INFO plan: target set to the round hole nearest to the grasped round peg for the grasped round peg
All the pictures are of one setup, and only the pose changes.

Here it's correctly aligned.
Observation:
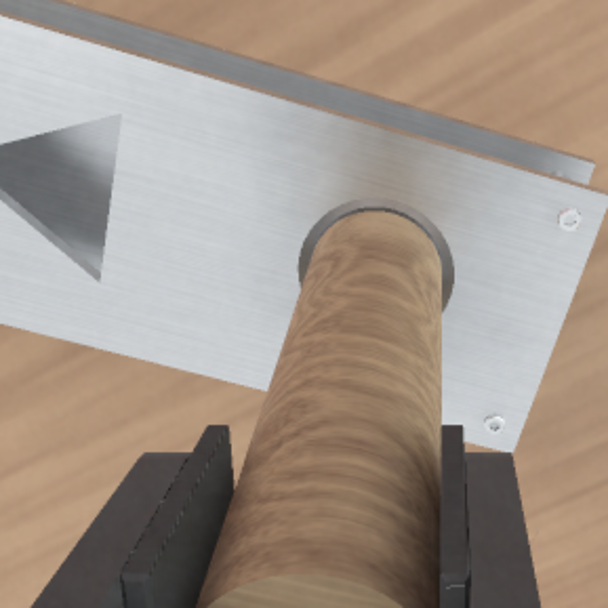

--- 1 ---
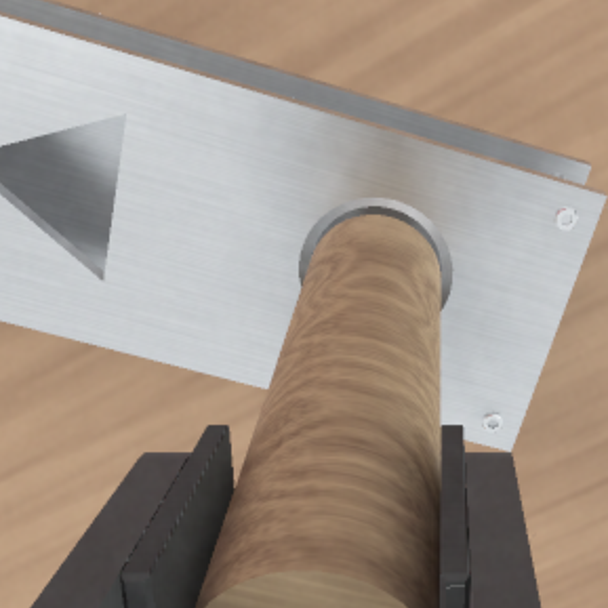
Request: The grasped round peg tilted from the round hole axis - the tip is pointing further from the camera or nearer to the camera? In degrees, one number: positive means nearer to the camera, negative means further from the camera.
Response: 0
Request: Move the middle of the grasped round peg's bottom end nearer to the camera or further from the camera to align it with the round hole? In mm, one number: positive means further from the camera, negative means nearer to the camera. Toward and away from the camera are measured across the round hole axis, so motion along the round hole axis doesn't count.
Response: 0.0
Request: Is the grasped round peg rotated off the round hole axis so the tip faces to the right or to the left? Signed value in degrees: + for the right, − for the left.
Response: 0
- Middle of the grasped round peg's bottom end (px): [374, 279]
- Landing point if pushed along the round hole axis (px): [375, 273]
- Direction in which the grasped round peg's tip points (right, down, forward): [0.00, -0.49, 0.87]

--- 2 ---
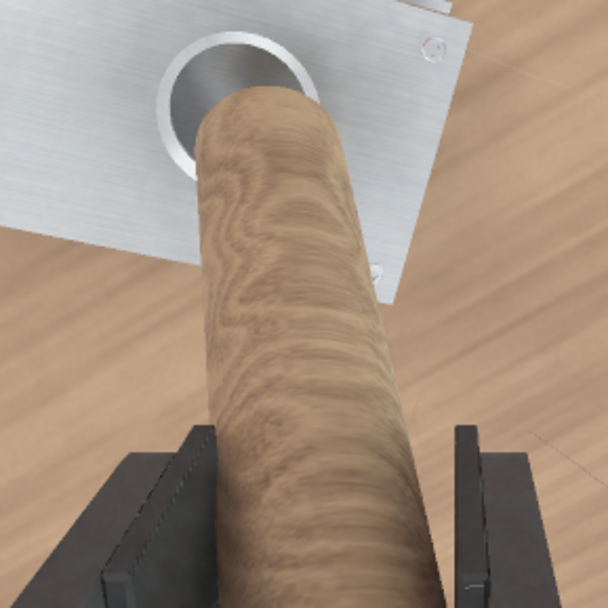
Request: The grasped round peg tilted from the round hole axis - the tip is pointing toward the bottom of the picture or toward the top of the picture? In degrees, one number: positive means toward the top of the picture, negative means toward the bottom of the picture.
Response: 16
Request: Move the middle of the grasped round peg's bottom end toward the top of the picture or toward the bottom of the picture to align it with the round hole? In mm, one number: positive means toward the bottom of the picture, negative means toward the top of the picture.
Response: -2.0
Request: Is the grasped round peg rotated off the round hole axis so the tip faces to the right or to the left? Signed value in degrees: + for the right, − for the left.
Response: -2
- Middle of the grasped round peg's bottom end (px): [269, 152]
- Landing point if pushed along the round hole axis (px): [267, 128]
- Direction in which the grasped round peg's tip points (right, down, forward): [-0.19, -0.73, 0.65]

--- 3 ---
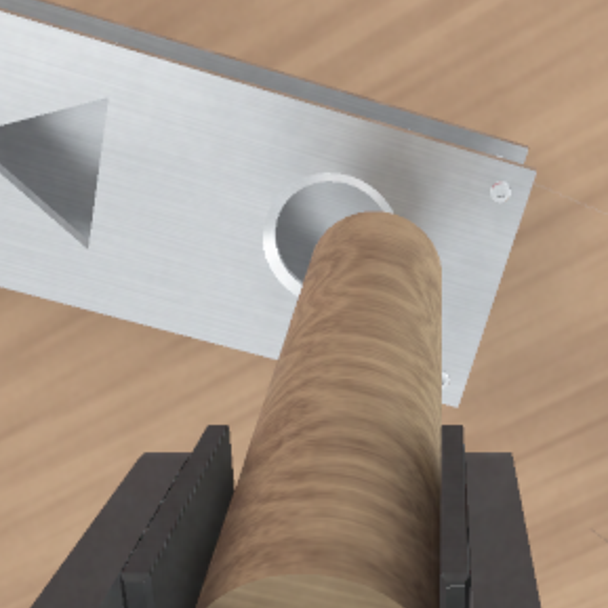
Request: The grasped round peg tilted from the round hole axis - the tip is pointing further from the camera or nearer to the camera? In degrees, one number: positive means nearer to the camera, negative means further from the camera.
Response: 2
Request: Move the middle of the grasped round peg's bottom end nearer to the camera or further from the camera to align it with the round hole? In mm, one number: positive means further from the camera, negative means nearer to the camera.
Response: 4.7
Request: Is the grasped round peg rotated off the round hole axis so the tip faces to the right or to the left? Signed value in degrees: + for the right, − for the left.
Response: -1
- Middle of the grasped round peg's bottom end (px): [376, 275]
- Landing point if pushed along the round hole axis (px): [384, 233]
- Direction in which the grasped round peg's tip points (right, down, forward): [0.00, -0.49, 0.87]
